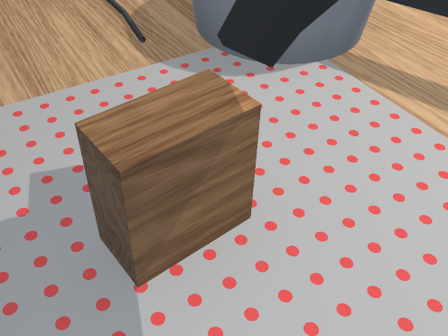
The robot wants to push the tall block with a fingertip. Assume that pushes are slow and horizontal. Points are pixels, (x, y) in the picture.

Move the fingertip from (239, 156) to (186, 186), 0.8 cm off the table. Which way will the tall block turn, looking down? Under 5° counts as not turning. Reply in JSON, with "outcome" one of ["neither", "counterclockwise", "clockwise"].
{"outcome": "counterclockwise"}
